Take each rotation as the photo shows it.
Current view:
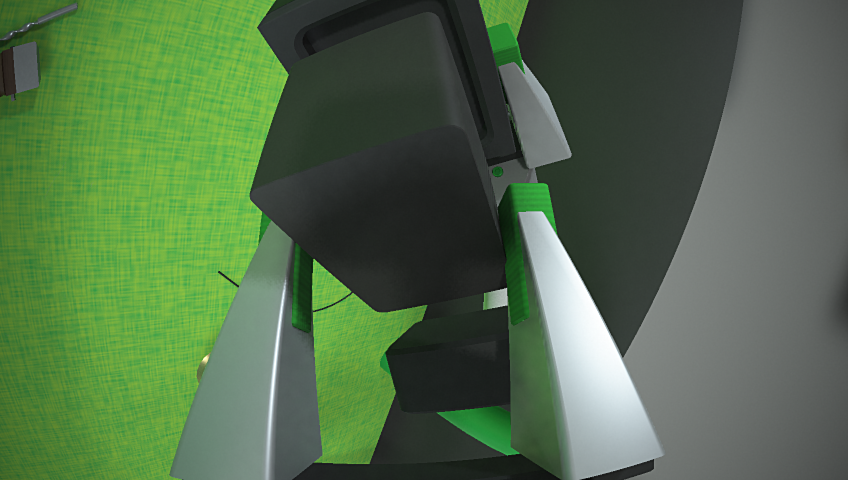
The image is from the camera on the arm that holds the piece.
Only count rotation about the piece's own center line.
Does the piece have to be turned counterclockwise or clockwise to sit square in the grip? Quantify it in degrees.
clockwise, 19.7 degrees

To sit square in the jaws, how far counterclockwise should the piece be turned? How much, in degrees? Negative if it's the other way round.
-19.7
